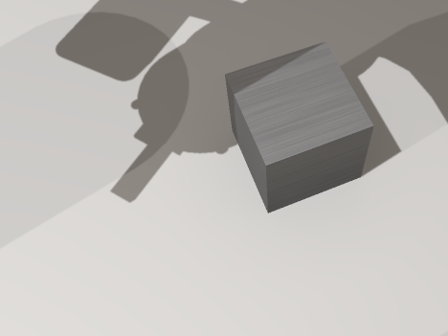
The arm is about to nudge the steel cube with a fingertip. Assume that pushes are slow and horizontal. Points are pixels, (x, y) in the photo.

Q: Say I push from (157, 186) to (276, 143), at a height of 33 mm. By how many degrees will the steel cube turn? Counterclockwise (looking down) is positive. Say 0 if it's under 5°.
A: 17
